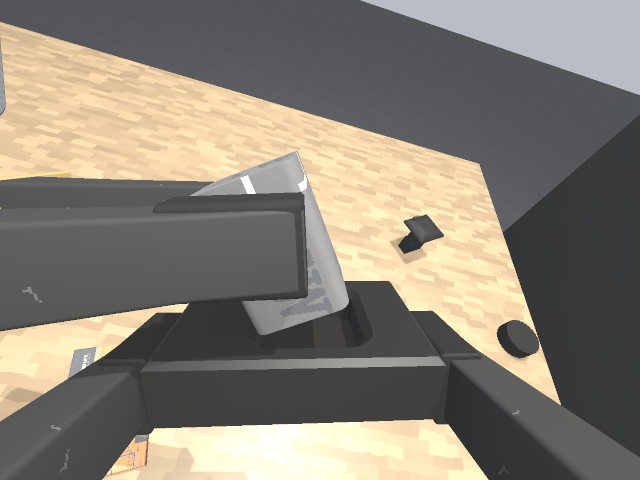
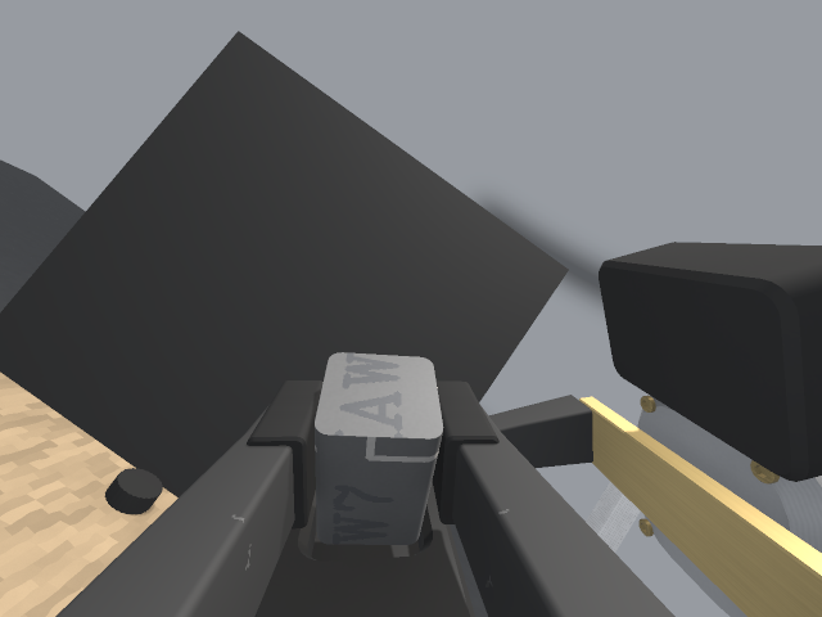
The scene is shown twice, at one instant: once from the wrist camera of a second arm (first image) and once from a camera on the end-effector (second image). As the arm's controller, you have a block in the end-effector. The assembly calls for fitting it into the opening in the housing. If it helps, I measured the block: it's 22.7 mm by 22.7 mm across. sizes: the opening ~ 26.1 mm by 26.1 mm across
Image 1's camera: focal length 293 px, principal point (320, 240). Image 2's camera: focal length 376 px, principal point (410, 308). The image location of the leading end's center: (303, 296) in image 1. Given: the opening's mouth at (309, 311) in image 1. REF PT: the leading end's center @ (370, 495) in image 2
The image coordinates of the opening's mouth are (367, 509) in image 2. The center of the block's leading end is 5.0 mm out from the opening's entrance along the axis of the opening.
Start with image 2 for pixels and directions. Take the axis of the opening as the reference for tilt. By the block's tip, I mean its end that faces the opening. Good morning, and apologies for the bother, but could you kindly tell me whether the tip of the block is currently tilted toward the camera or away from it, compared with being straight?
Away

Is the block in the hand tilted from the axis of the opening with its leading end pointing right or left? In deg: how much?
left, 3°

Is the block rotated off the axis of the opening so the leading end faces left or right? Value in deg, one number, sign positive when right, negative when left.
-3

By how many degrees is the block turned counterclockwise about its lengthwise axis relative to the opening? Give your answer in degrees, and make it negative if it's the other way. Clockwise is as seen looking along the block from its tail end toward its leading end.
-1
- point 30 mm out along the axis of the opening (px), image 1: (312, 200)
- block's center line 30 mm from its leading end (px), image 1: (255, 187)
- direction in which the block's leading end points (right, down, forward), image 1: [0.34, 0.88, 0.34]
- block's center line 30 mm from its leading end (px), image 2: (379, 404)
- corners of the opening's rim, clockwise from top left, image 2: (320, 478), (413, 475), (427, 547), (303, 554)
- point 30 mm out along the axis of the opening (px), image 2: (369, 393)
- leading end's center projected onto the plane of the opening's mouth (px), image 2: (370, 514)
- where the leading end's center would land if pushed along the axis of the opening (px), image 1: (302, 313)

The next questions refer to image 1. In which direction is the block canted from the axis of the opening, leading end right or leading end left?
right

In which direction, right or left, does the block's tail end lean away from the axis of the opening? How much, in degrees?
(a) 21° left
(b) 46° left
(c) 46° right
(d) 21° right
a

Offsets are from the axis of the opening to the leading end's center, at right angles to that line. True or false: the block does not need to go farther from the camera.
False
